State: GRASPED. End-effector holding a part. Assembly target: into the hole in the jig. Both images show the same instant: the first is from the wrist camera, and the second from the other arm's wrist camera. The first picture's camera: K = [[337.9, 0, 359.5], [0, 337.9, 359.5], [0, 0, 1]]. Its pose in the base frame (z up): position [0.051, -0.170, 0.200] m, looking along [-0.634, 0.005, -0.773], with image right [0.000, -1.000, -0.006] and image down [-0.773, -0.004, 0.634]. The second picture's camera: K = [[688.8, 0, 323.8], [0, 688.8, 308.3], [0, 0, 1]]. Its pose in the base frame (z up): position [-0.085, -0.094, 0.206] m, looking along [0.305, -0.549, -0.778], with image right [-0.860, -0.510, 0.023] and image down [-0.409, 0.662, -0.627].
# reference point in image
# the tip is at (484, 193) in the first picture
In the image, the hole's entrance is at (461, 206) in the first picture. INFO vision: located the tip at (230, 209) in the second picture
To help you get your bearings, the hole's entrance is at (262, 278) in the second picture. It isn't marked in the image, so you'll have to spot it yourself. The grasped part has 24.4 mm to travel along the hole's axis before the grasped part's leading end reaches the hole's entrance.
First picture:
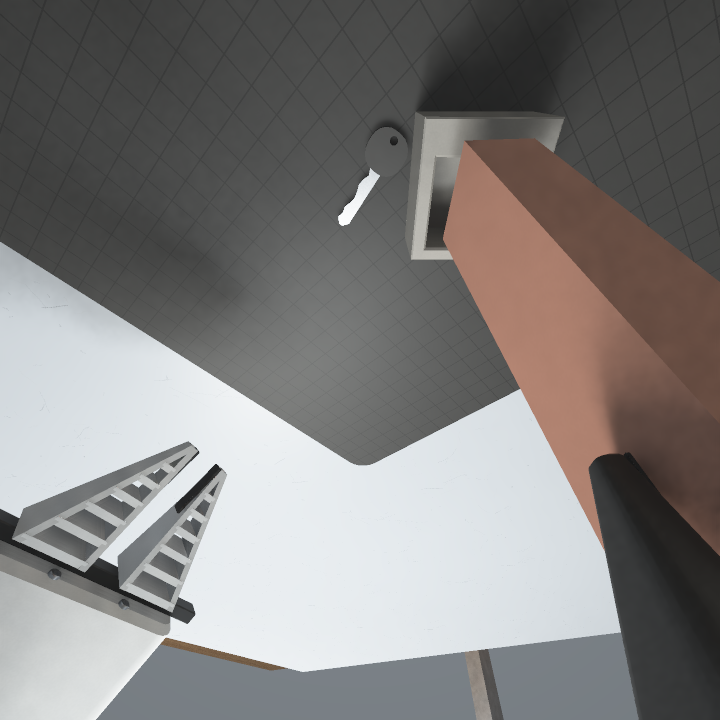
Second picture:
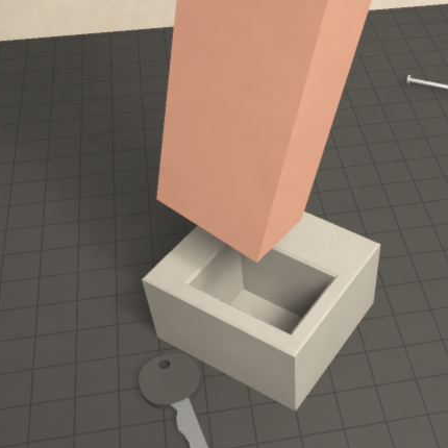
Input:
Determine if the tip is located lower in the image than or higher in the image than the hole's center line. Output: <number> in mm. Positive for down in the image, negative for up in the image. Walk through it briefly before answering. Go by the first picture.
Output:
Tip at (484, 193), hole at (461, 206)
Gap along the axis ≈ 24.4 mm
Pushed straight in, it lands at (468, 179)
Its miss has a component of 27.2 px up in the image
Scale that way ≈ 2.42 px/mm
Offset = 27.2 / 2.42 = 11.2 mm
Answer: -11.2

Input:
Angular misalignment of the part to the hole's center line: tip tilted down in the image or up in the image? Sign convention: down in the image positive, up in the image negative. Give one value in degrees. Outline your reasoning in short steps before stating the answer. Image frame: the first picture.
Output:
Tip at (484, 193)
50 mm back along its center line: (544, 270)
If it were straight, that would be at (534, 239)
The difference has a component of 34.5 px down in the image
At about 3.6 px/mm, that's 34.5 / 3.6 = 9.6 mm
Its back end leans asin(9.6 / 50) = 11° that way, so its tip points up in the image
Answer: -11

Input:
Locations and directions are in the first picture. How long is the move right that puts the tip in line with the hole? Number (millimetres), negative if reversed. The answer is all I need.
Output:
-1.4
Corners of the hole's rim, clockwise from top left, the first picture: (437, 157), (502, 157), (481, 248), (425, 248)
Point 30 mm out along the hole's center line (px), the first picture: (478, 228)
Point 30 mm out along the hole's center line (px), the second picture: (257, 212)
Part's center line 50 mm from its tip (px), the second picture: (260, 68)
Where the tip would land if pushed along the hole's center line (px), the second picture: (236, 262)
